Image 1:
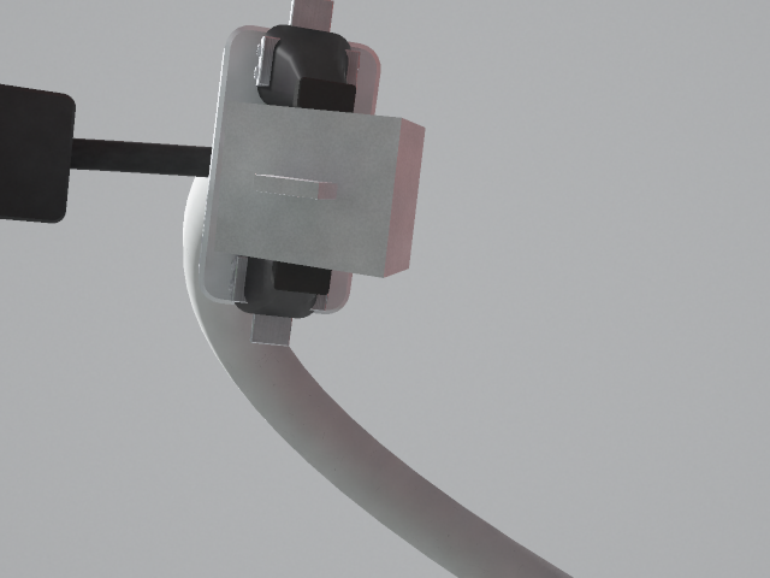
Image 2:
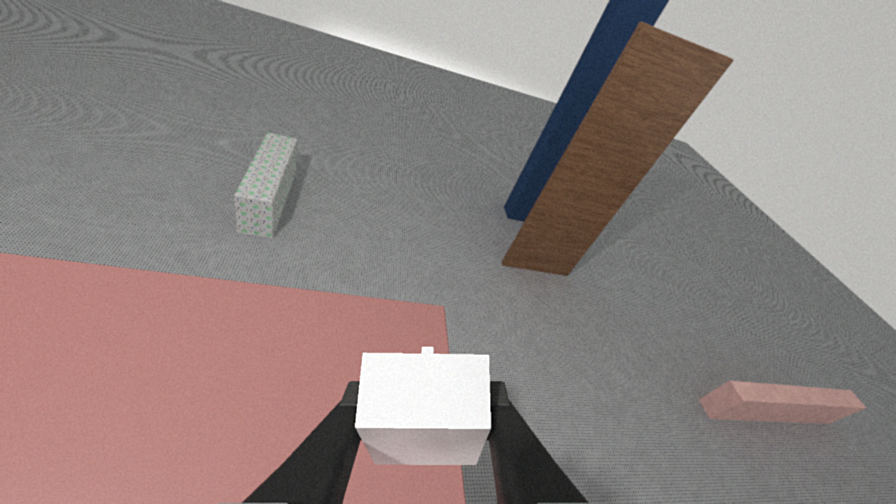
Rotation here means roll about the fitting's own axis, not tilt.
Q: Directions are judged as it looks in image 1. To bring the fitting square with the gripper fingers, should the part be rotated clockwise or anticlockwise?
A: clockwise
